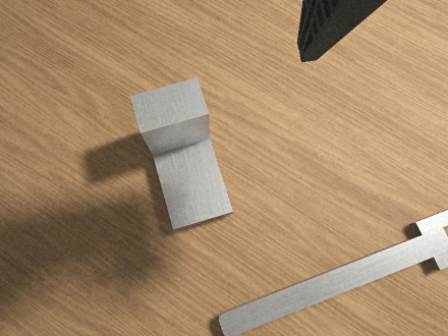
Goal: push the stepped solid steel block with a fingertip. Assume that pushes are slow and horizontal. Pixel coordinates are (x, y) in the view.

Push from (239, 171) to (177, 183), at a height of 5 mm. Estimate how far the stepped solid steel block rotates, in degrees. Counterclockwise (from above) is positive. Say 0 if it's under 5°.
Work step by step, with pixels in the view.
In the view, it goes mostly left.
The center of mass is at (180, 141). Projected to the push's height, it's at (182, 149).
The push's line passes below the center of mass.
Pushing left, below the center of mass, turns it clockwise.
Answer: -45
